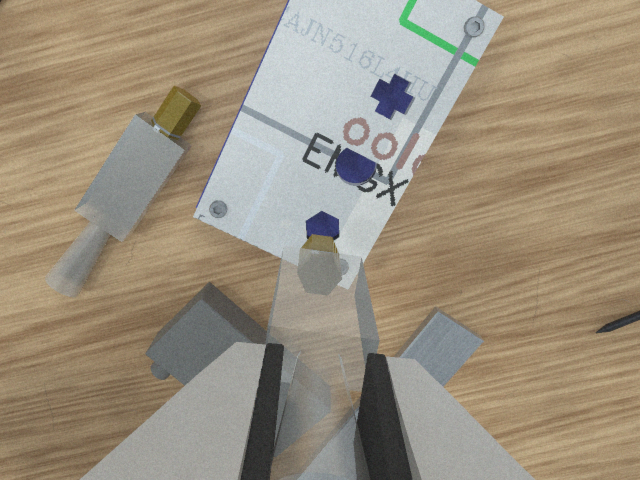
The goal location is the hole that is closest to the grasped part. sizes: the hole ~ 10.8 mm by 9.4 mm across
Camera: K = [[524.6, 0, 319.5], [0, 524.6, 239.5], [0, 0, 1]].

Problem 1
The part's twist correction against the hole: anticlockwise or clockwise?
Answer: The twist correction is clockwise.

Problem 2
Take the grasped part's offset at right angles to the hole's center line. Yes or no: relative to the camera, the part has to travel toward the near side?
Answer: No

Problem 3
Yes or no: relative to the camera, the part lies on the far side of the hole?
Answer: No

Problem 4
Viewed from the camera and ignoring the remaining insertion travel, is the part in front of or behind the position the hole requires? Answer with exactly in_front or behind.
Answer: in_front

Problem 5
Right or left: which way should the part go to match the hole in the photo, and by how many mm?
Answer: Right, 1 mm

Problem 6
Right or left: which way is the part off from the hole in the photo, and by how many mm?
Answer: Left, 1 mm
